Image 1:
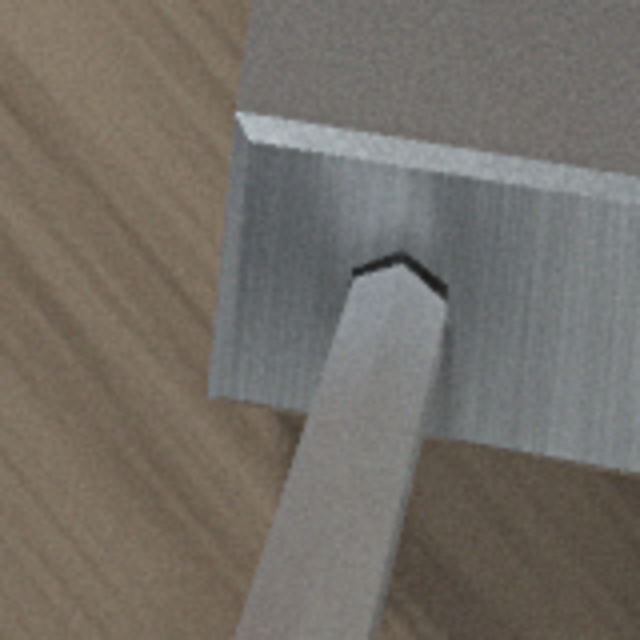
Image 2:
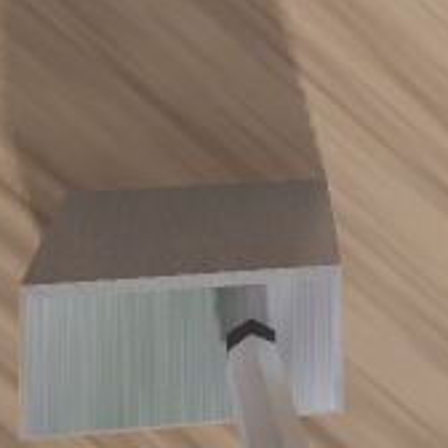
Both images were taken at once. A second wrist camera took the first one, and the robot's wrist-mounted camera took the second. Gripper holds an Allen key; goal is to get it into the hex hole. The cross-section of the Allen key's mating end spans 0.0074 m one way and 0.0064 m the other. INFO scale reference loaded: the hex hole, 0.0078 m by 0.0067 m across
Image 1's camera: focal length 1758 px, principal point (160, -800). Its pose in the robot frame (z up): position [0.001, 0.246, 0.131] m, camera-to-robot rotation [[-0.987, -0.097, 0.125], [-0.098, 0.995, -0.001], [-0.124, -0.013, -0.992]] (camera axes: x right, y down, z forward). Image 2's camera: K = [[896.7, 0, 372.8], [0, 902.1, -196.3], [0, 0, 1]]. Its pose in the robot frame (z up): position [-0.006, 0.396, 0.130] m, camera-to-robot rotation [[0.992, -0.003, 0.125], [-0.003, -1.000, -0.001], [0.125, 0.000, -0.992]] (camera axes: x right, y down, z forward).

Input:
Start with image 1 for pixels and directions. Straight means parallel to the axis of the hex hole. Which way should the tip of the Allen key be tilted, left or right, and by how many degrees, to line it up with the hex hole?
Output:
Left, 10 degrees
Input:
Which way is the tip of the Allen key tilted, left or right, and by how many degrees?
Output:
Right, 10 degrees
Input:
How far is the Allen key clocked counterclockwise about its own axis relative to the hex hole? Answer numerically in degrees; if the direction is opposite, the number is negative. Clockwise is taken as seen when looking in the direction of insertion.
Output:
0
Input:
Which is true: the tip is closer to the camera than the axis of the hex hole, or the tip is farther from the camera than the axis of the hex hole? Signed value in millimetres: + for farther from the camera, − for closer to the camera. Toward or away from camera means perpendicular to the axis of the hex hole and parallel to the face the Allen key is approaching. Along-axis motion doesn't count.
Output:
-1
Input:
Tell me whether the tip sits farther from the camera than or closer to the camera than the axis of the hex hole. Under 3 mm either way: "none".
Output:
none
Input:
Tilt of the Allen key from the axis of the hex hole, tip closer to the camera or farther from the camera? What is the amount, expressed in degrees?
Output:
Farther, 1 degree
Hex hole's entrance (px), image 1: (397, 305)
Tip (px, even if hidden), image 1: (398, 313)
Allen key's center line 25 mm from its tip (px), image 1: (325, 572)
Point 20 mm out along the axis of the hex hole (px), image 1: (400, 512)
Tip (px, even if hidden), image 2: (250, 359)
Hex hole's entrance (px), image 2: (250, 346)
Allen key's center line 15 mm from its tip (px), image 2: (271, 434)
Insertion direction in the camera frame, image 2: [-0.12, 0.00, 0.99]
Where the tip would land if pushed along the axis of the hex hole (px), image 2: (250, 350)
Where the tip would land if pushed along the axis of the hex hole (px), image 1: (398, 296)
